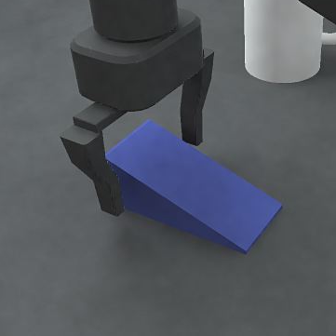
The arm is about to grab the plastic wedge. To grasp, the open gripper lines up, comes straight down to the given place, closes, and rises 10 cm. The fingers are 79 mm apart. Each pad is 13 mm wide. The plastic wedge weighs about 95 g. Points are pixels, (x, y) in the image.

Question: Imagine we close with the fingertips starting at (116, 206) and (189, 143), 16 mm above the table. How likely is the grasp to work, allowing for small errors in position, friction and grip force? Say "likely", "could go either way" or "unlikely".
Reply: likely
